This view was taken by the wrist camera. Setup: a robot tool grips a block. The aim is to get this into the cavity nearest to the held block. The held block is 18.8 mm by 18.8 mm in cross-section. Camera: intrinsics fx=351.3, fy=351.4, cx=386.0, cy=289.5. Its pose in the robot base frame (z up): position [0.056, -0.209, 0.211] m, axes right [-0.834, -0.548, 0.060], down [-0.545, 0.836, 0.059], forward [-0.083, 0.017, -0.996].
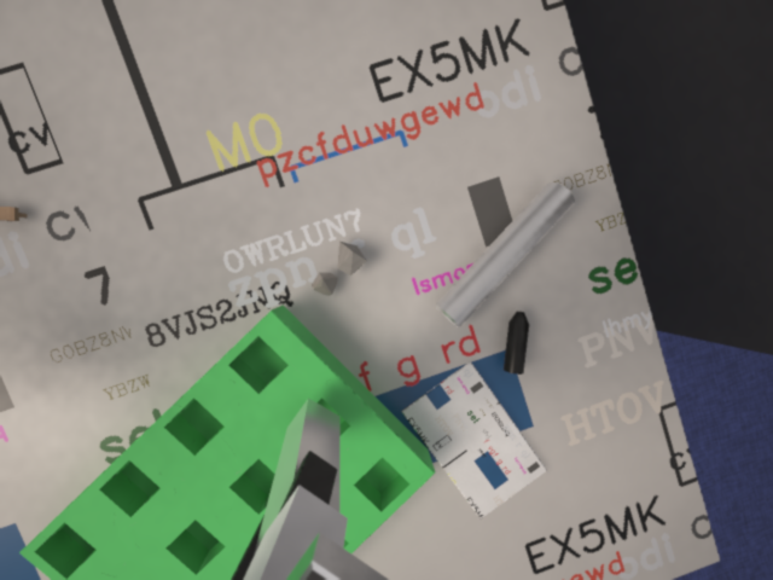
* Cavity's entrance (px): (321,426)
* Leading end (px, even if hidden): (313,421)
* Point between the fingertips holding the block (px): (300,492)
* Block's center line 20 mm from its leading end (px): (310,444)
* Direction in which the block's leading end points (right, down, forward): [-0.13, -0.17, 0.98]
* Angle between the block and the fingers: 11°
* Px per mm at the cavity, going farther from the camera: 1.8
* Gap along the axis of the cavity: 9 mm
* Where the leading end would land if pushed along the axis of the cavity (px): (316,414)
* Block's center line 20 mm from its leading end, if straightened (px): (307,440)

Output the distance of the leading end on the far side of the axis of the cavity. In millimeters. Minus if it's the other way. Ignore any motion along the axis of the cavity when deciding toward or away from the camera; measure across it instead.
-6

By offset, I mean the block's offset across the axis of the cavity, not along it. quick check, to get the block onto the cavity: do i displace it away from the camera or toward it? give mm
away from the camera, 6 mm

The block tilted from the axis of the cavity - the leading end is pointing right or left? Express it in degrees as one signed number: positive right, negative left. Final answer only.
-6

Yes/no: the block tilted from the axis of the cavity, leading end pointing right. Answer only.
No

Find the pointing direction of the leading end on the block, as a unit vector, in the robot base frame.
[0.12, -0.06, -0.99]

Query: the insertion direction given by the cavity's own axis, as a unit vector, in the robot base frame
[0.00, 0.00, -1.00]

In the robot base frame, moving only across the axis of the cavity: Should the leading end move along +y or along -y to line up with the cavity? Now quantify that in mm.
+y, 4 mm

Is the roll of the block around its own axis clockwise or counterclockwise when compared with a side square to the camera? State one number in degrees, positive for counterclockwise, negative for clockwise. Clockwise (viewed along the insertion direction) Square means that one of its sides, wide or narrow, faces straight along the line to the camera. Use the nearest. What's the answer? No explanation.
-27

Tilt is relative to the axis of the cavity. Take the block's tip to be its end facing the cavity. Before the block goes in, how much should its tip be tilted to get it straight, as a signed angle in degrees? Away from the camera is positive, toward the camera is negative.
+5°

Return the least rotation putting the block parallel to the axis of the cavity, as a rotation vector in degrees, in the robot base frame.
[3, 7, 0]

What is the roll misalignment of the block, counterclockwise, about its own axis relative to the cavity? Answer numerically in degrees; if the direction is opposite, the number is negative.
11

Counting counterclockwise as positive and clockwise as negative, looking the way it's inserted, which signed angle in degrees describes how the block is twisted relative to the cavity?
11°
